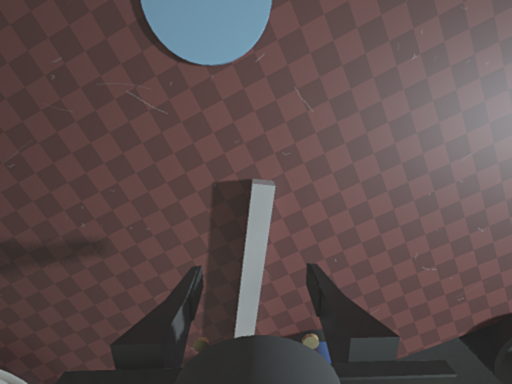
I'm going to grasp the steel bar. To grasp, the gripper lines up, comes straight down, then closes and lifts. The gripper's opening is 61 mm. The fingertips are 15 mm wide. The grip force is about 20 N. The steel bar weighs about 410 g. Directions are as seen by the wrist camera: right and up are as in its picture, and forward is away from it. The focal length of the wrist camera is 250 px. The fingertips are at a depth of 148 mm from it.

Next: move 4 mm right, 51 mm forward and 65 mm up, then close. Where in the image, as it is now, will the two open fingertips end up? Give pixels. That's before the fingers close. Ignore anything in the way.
(221, 172) and (297, 171)

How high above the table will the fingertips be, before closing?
8 mm

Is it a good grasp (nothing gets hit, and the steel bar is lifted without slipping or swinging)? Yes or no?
No

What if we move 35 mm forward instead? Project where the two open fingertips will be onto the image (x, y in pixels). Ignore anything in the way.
(213, 259) and (296, 257)

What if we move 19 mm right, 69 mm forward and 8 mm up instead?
(241, 240) and (311, 238)

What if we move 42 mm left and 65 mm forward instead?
(169, 250) and (241, 248)

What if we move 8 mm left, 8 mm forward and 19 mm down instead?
(192, 302) and (290, 300)

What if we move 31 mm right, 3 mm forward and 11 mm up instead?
(255, 256) and (356, 254)

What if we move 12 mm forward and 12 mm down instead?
(207, 288) and (302, 286)

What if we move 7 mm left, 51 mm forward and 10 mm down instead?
(207, 266) and (284, 264)
